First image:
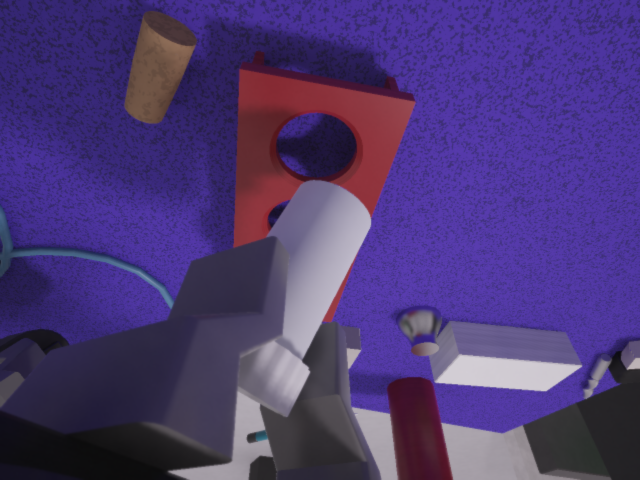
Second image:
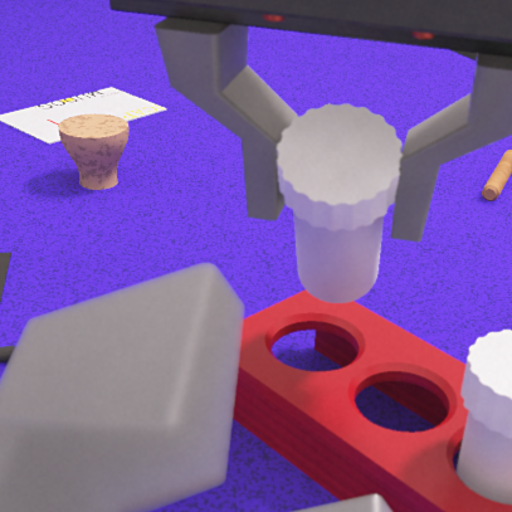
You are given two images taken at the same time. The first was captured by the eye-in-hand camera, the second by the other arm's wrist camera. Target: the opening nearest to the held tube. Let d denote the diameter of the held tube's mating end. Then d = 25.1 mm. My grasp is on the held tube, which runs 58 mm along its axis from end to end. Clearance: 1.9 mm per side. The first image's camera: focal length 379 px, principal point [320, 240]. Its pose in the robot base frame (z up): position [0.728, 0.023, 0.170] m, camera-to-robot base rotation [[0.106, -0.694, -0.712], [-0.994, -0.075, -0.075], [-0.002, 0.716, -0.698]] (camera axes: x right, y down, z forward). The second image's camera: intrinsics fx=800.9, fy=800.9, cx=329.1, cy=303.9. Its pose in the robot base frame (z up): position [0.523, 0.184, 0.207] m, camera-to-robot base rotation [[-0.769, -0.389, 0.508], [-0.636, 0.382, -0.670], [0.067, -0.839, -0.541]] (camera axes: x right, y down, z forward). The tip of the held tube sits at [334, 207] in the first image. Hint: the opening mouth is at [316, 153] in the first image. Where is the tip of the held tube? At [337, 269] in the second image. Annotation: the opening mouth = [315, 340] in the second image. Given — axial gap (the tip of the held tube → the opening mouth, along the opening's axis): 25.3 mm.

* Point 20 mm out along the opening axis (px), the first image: [315, 189]
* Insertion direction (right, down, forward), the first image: [0.00, -0.72, 0.70]
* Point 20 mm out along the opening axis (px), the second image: [319, 288]
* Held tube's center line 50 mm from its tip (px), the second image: [339, 172]
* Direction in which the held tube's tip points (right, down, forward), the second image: [0.00, 0.46, 0.89]
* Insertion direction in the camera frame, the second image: [-0.07, 0.84, 0.54]
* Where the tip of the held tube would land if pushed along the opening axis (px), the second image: [332, 335]
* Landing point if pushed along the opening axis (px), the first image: [332, 160]
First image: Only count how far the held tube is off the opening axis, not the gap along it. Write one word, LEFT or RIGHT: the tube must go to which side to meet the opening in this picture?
LEFT
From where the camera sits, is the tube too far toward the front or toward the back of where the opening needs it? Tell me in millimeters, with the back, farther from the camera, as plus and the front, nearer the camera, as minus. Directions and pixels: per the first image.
+2.9 mm
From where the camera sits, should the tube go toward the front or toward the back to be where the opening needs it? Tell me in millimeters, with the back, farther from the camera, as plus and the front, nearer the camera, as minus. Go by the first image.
-2.9 mm
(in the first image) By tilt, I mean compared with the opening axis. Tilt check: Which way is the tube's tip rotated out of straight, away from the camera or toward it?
The tip is rotated 14.2° toward the camera.
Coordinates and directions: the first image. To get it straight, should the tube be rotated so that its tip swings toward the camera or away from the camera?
Away from the camera
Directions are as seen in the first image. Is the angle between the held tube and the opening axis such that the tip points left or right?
Right
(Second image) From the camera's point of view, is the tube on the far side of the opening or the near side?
The far side
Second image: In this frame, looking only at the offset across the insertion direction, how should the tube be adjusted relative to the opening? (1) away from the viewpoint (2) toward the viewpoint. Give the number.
2
